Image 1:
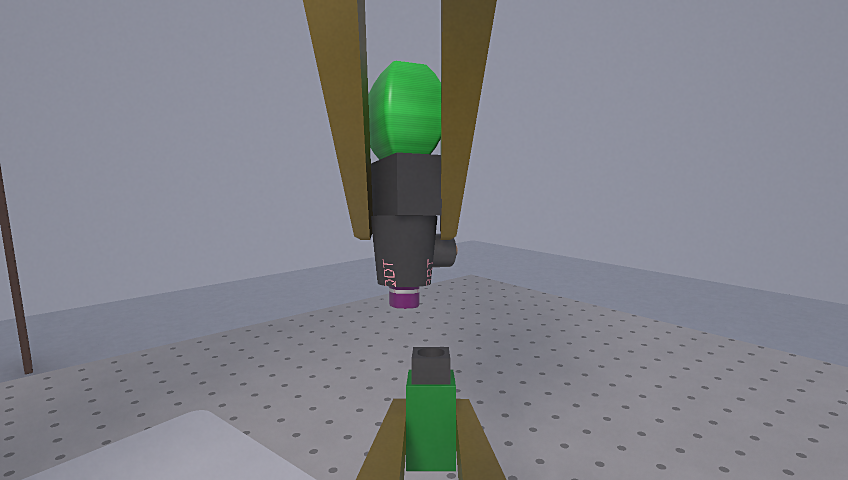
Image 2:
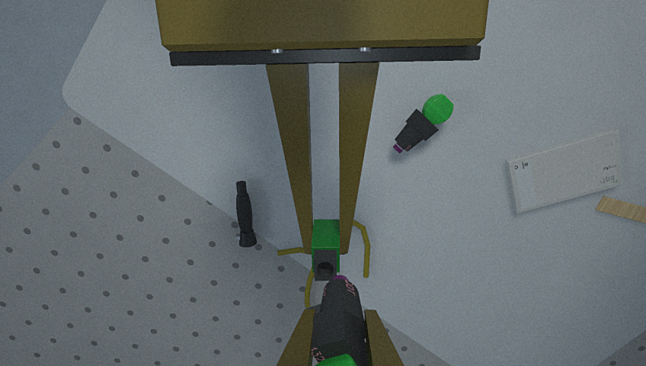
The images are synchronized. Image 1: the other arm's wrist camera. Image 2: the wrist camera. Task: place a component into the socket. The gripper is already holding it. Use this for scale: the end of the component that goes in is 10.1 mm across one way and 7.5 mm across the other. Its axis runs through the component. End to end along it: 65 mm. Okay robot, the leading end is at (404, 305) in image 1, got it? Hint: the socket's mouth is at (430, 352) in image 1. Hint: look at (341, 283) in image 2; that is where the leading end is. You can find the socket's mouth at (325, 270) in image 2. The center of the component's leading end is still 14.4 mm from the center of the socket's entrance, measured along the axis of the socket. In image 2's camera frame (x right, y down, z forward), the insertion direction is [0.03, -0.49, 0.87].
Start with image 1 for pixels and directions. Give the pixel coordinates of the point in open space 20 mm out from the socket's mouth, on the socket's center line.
(430, 283)
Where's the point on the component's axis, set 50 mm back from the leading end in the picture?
(403, 125)
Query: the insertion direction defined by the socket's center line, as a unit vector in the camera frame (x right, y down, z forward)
[0.00, 1.00, 0.03]
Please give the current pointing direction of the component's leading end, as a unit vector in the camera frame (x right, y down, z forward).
[0.00, 1.00, 0.03]
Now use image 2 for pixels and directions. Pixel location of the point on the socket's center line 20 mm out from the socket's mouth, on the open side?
(323, 302)
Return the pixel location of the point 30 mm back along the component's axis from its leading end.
(341, 342)
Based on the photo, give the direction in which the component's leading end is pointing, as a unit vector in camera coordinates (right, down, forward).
[0.03, -0.49, 0.87]
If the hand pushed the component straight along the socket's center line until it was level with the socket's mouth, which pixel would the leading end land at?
(341, 261)
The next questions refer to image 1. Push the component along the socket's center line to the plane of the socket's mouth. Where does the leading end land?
(404, 357)
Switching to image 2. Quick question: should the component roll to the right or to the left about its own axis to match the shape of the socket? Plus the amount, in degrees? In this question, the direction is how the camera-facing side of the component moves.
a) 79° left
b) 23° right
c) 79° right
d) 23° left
b
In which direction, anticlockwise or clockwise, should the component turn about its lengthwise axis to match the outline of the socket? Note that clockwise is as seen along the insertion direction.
Clockwise
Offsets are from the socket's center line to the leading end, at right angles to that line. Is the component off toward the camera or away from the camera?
toward the camera
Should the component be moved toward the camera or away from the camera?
away from the camera
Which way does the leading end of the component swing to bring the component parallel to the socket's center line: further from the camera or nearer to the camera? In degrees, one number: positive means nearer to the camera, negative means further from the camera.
0
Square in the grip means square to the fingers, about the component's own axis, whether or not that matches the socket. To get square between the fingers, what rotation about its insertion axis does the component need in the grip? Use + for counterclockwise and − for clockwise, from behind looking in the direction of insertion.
-23°
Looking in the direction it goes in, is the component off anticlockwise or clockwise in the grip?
anticlockwise
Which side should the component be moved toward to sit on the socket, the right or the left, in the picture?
left
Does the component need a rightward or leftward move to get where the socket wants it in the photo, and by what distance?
Leftward, 7.3 mm
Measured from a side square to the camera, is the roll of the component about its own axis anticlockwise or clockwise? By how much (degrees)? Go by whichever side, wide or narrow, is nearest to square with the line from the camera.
Anticlockwise, 23°
